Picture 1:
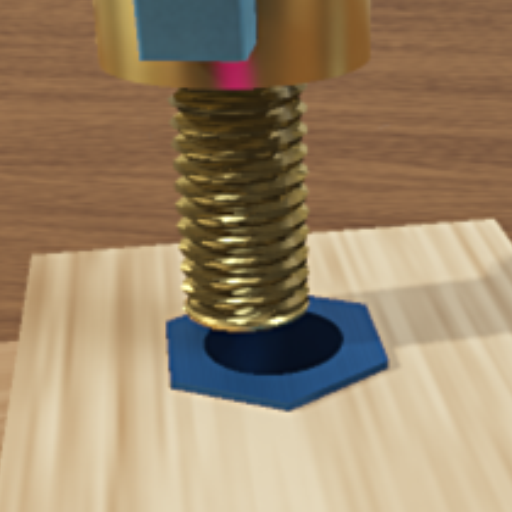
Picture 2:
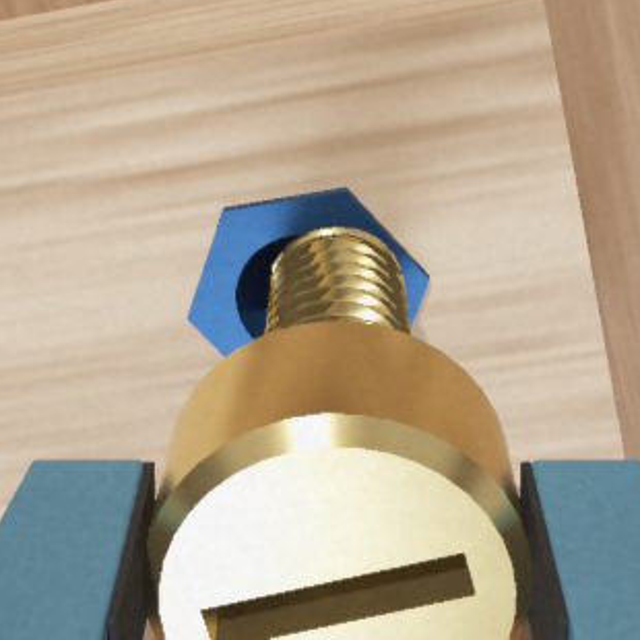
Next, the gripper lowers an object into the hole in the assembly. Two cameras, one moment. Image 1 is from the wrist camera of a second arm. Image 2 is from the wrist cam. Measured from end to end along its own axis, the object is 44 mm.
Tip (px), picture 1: [247, 307]
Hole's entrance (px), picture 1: [273, 340]
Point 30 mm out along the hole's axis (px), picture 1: [262, 100]
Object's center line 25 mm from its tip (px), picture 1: [238, 108]
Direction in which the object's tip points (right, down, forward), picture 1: [0.01, 0.90, 0.43]
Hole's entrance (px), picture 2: [306, 299]
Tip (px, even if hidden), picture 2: [337, 285]
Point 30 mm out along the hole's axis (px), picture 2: [279, 479]
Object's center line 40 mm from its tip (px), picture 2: [337, 556]
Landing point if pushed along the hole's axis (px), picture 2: [338, 273]
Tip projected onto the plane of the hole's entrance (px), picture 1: [248, 324]
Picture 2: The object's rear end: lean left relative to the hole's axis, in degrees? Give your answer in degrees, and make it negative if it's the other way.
-3
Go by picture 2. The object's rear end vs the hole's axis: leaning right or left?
Right
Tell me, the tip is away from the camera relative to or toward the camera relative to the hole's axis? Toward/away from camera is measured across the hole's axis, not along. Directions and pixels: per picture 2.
Toward
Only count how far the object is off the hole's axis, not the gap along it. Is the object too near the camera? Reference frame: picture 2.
Yes
